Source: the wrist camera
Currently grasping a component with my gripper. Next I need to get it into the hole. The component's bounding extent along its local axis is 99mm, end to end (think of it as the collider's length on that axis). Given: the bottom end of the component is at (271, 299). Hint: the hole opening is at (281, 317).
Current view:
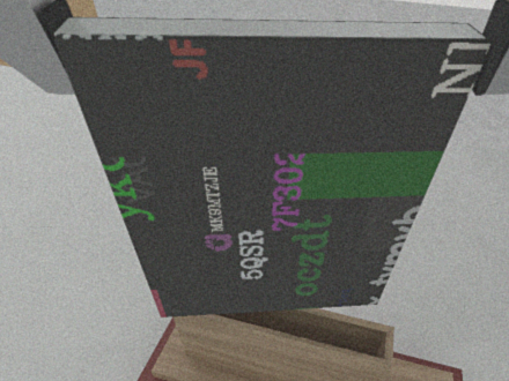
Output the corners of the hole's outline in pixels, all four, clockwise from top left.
(192, 282), (386, 330), (385, 357), (180, 304)
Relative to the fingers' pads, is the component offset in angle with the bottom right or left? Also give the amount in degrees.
Left, 2°
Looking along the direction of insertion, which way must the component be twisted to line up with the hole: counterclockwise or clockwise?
clockwise
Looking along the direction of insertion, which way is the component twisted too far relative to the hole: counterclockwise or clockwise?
counterclockwise
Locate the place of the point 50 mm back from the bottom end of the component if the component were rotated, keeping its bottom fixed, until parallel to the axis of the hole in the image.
(271, 202)
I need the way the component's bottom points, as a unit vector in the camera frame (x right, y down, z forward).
[-0.04, 0.70, 0.71]
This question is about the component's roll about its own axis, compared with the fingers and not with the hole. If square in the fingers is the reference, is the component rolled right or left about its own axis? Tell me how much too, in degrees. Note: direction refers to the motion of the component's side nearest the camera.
Right, 5°
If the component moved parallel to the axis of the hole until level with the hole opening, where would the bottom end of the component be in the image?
(270, 312)
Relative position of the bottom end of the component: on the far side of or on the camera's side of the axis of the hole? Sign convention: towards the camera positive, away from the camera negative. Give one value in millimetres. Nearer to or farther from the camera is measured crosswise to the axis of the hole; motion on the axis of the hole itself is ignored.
-2.0
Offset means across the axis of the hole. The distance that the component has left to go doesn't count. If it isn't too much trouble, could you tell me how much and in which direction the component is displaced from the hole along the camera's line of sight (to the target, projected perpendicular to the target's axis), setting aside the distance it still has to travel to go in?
2.0 mm away from the camera
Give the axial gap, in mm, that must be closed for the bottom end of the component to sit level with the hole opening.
9.3 mm
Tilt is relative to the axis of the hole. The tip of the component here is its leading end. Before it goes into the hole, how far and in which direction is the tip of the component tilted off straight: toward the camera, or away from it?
3° away from the camera
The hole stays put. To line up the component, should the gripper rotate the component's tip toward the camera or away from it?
Rotate the tip 3° toward the camera.
